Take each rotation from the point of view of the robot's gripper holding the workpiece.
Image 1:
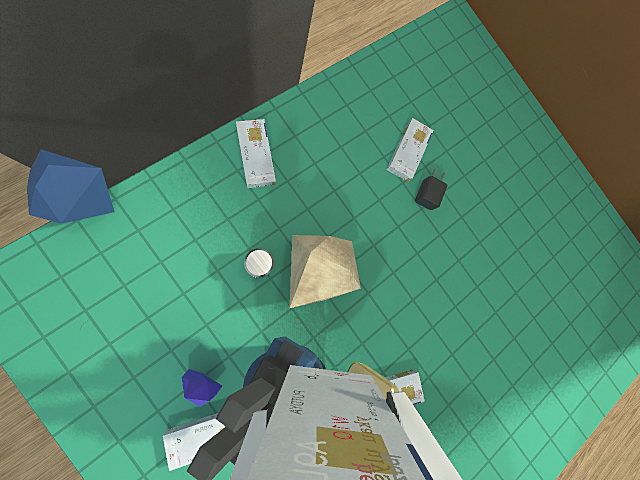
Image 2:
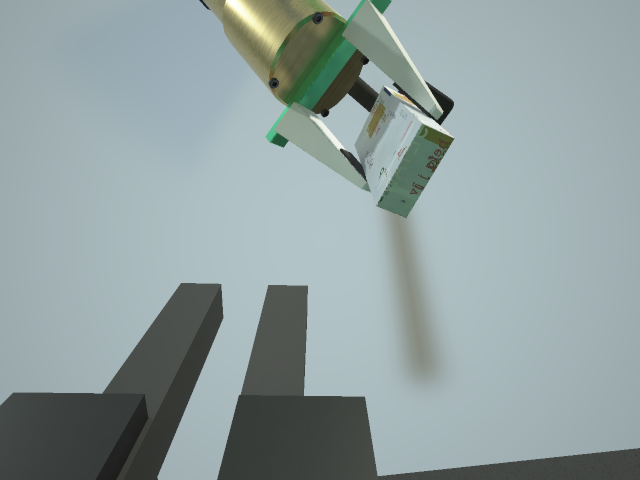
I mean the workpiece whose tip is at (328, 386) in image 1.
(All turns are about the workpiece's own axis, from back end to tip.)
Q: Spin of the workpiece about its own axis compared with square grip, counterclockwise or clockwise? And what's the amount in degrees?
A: clockwise, 13.9°
